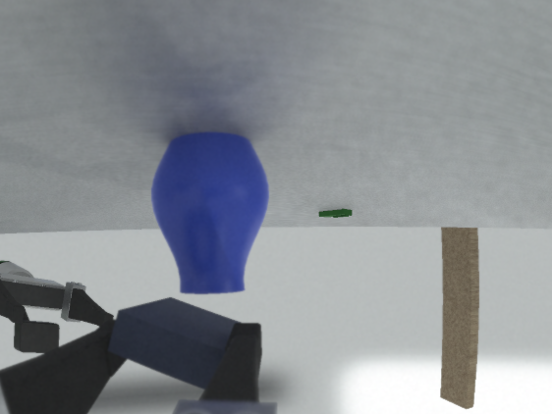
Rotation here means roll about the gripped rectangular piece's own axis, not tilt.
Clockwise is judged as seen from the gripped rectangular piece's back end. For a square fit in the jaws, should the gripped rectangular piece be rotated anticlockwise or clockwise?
Anticlockwise
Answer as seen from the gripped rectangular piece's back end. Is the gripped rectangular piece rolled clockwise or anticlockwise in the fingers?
Clockwise
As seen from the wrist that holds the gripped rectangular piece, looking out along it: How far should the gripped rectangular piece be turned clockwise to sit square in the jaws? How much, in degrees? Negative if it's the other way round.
-19
